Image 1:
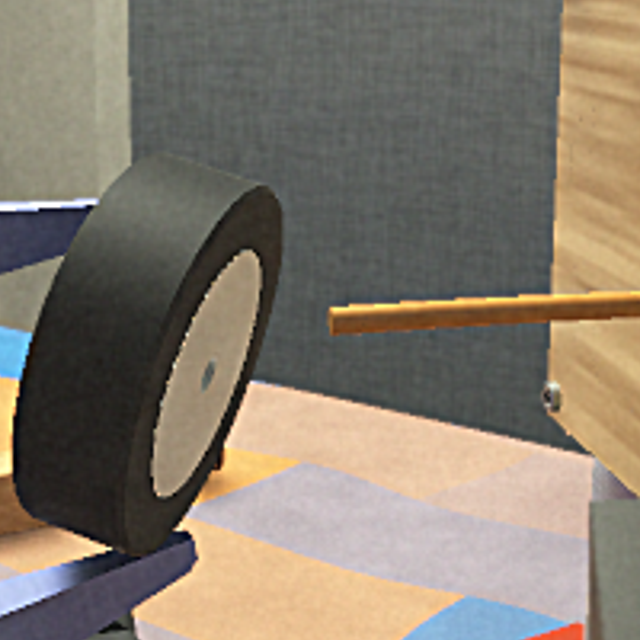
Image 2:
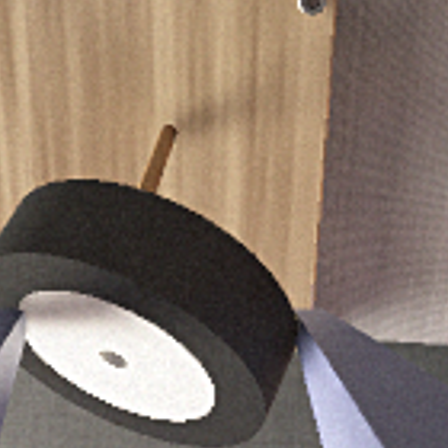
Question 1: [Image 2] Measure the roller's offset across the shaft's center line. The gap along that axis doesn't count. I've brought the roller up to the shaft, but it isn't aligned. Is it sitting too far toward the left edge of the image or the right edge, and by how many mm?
The right edge, 6.9 mm
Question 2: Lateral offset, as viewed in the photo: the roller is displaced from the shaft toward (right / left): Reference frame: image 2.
Right
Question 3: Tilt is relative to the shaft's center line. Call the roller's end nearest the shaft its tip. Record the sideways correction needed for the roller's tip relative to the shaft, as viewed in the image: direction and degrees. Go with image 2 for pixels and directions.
Left, 9°
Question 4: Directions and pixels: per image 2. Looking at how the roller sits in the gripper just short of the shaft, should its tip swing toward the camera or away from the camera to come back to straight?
Its tip should swing 30° away from the camera.
